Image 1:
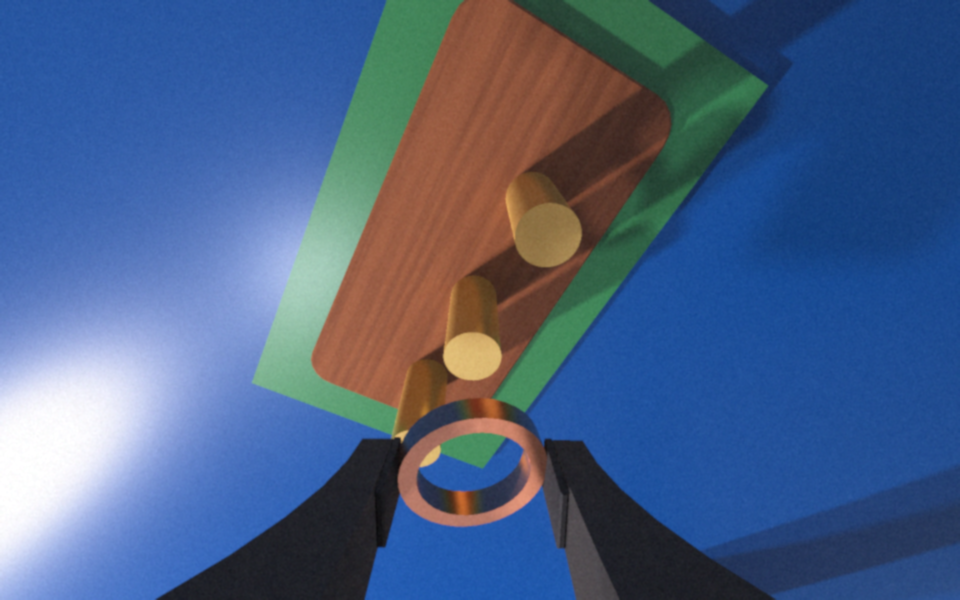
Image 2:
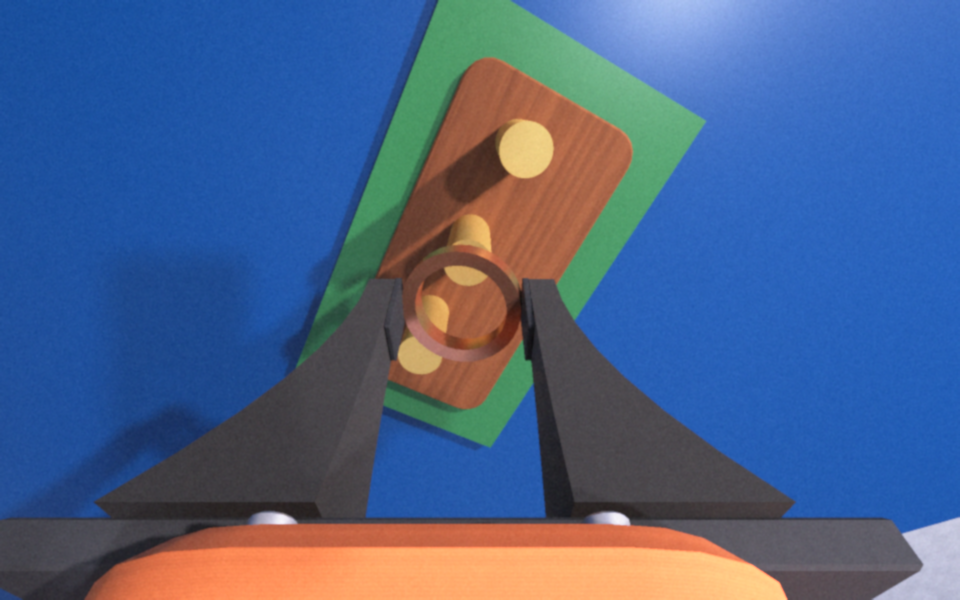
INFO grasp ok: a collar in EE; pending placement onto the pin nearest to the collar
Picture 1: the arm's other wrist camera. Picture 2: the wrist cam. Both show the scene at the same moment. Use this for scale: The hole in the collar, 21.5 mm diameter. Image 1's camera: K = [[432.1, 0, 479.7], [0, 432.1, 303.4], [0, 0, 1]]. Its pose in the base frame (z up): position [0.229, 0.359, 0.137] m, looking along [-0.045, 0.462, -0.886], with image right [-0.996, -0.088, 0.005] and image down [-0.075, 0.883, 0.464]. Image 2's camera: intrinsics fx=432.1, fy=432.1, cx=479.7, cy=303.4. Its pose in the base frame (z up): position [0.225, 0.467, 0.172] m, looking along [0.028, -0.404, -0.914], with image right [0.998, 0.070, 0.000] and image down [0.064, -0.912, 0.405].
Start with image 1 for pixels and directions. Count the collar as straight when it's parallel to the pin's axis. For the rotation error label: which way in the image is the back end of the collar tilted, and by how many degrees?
Right, 8°

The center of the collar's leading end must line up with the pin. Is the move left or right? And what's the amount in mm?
0.0 mm

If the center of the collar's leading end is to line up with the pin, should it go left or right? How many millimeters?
0.0 mm

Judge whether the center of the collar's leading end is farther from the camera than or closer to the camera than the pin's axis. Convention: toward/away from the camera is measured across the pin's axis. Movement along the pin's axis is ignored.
Farther
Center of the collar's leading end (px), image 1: [470, 453]
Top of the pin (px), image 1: [472, 357]
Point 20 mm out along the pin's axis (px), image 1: [471, 408]
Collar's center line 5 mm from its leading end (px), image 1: [474, 473]
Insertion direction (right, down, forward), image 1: [-0.01, -0.46, 0.89]
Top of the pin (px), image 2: [467, 263]
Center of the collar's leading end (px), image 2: [464, 299]
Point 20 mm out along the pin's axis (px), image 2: [465, 286]
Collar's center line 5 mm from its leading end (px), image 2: [460, 308]
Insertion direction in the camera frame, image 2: [0.00, -0.41, 0.91]
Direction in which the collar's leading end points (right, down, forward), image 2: [0.14, -0.41, 0.90]
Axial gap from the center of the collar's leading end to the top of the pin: 31.6 mm
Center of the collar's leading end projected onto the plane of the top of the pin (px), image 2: [467, 259]
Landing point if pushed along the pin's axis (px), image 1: [472, 360]
